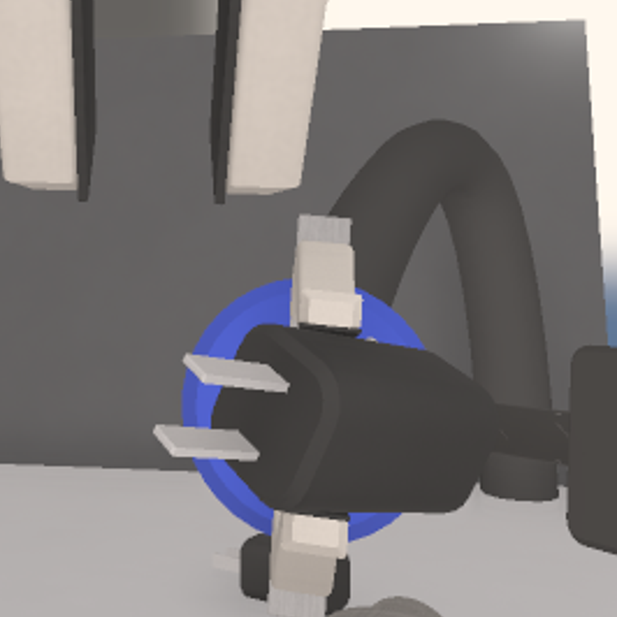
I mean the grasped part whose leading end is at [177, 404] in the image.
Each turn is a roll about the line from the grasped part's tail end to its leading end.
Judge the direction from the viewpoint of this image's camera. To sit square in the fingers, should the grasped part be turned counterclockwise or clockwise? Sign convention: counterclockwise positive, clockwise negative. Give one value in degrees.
26

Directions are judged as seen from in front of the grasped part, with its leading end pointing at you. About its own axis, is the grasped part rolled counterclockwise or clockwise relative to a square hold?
Clockwise

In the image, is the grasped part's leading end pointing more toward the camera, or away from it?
Toward
